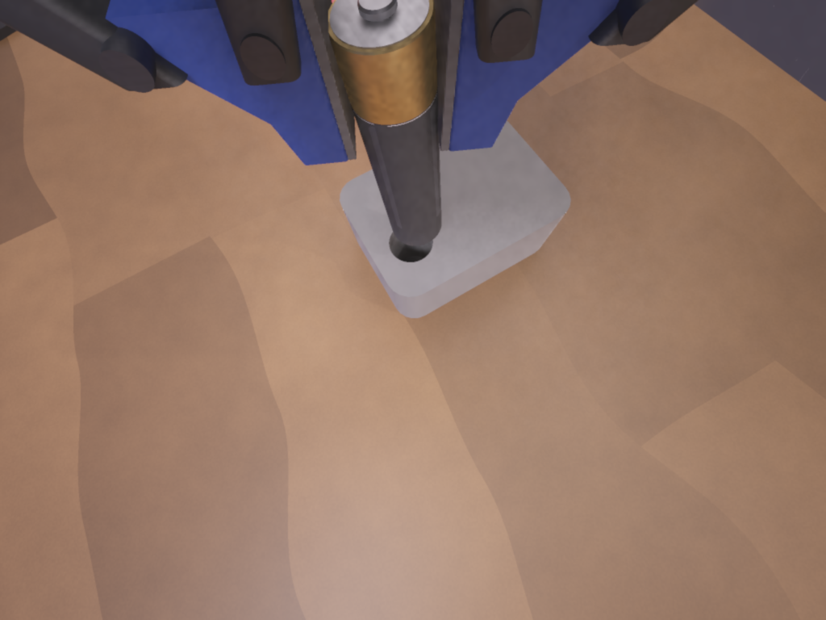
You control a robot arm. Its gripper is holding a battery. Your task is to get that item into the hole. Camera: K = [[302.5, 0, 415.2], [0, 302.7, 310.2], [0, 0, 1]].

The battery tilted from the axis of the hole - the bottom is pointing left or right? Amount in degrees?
3° right

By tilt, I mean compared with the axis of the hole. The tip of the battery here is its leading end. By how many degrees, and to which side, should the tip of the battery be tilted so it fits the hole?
3° to the left

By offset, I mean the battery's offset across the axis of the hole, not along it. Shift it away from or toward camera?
Away

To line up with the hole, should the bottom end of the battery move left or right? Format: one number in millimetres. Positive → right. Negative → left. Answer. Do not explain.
-2.3

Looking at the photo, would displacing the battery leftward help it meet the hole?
Yes

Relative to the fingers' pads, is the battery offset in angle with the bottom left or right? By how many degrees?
4° right

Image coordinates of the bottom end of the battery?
(416, 223)

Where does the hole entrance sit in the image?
(410, 242)

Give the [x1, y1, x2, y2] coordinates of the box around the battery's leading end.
[392, 202, 441, 246]

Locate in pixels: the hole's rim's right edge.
(432, 240)

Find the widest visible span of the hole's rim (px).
44

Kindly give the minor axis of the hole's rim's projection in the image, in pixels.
39

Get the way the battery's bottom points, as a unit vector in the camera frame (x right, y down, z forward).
[0.10, 0.27, 0.96]

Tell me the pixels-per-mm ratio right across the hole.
3.0

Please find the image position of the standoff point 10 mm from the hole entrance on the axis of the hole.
(409, 225)

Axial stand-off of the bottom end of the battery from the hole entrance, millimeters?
14.6 mm

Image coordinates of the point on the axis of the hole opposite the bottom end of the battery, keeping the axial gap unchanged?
(408, 217)

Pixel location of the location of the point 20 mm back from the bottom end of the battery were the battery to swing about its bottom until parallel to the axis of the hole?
(413, 174)

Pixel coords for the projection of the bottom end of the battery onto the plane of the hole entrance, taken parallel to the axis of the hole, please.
(418, 248)
